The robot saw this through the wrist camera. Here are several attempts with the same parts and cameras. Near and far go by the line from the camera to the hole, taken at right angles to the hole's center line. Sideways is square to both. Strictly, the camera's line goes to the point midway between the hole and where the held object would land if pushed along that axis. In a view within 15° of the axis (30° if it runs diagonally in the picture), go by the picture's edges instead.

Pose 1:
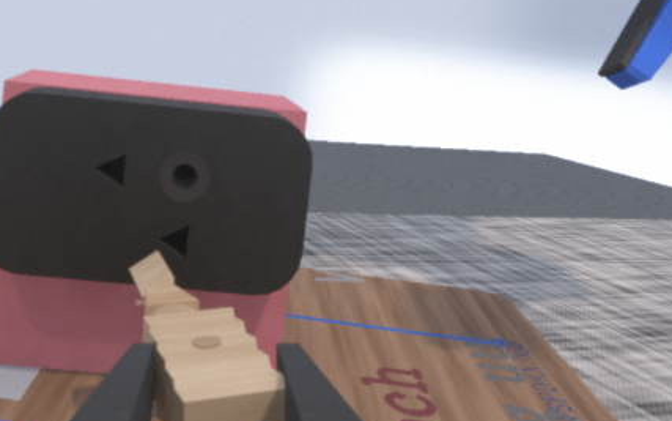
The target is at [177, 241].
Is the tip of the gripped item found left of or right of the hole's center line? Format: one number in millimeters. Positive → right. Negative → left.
-6.5
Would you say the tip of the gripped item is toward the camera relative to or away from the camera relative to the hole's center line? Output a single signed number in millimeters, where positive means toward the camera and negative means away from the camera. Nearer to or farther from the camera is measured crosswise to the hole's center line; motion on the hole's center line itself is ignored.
-2.6

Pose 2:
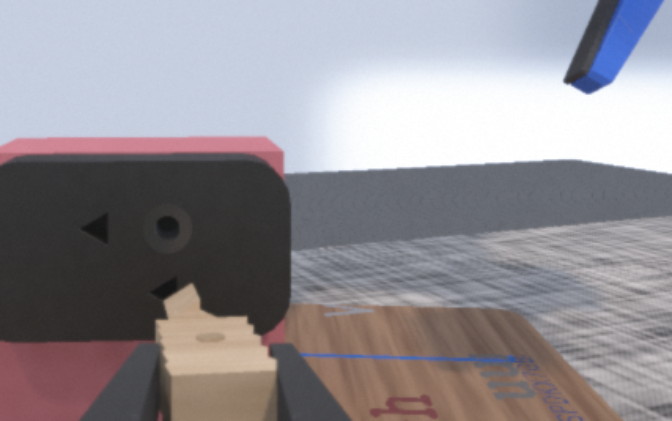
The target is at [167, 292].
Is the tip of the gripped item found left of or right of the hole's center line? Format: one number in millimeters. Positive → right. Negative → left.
3.5
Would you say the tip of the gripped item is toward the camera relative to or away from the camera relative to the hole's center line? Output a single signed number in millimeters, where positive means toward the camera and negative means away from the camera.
2.2

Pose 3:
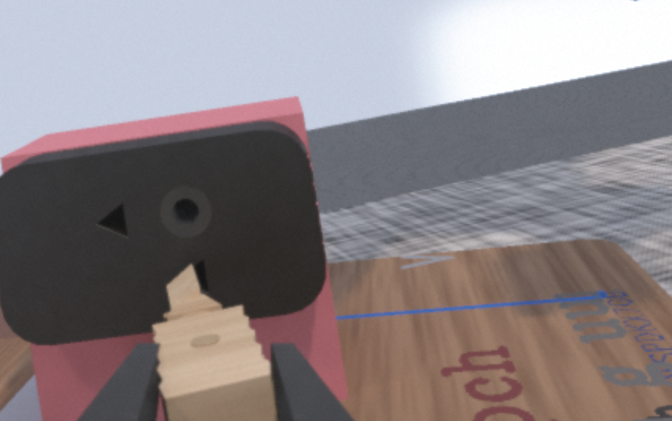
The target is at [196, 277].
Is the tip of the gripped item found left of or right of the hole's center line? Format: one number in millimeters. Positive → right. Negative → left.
-2.1
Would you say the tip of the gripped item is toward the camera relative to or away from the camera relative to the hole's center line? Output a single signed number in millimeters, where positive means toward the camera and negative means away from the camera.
0.0

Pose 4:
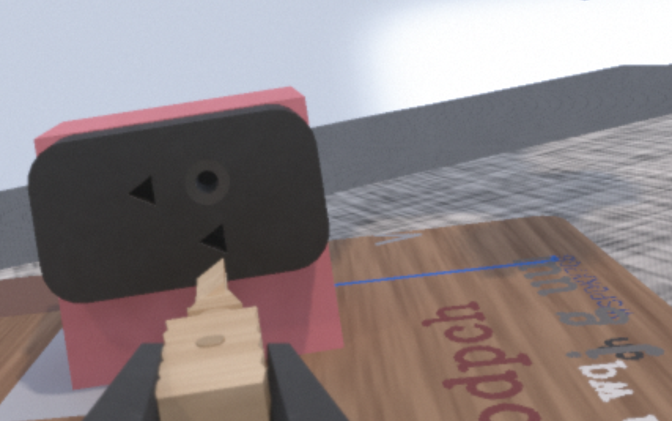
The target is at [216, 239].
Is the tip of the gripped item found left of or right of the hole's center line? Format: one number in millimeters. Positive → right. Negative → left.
0.0
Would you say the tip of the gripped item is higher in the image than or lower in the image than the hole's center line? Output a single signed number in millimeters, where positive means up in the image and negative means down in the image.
0.0

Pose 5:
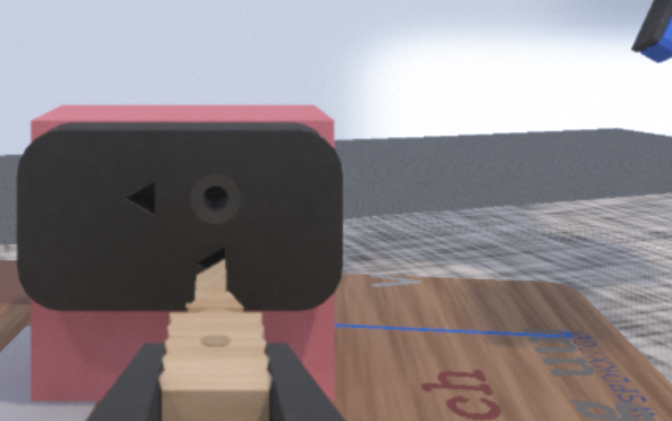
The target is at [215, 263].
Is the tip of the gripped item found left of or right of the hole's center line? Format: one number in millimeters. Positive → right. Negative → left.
0.0
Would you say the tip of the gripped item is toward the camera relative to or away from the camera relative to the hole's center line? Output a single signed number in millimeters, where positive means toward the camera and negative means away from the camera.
0.0

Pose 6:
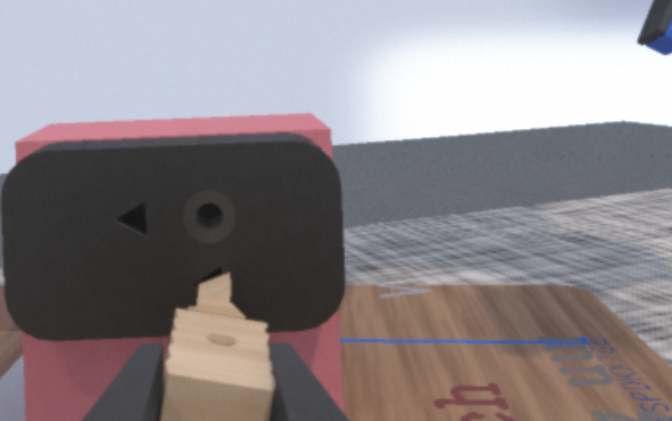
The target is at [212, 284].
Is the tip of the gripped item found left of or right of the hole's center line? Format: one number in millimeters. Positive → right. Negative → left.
1.3
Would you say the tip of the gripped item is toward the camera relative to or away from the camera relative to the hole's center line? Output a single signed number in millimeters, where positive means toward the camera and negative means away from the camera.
-0.4

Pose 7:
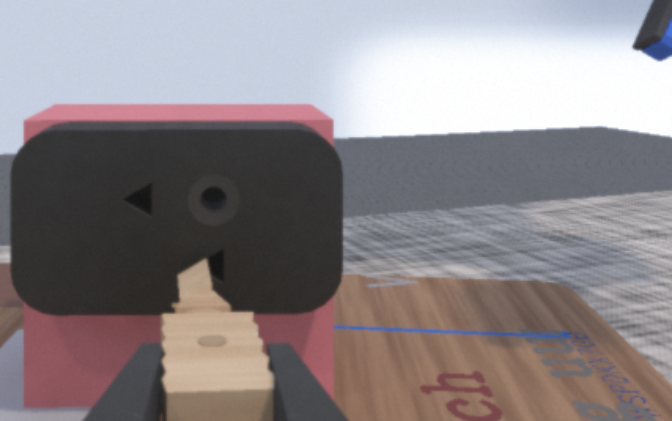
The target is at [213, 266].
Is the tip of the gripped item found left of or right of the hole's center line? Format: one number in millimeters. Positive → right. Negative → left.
-3.8
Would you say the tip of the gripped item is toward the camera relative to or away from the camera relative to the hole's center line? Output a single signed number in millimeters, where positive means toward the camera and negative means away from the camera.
-0.2

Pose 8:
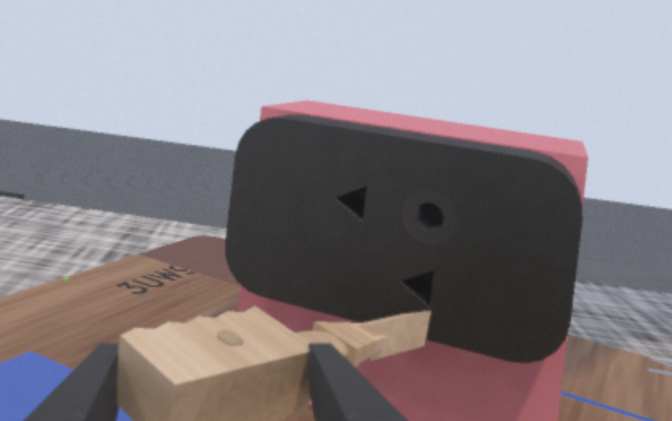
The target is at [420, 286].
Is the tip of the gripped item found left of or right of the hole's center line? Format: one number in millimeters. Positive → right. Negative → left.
3.3
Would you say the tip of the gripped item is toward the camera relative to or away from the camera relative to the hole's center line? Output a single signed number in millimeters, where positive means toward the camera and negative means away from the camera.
-2.4
